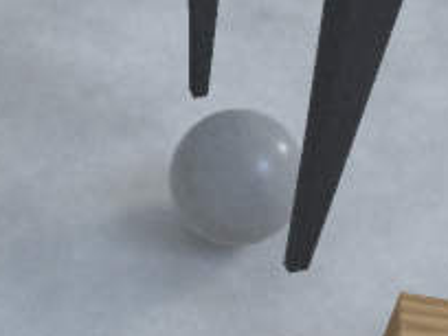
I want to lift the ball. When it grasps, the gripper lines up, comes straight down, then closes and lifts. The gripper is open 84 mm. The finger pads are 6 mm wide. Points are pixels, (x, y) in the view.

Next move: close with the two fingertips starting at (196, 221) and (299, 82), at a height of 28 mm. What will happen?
It's held firmly, and lifts cleanly.
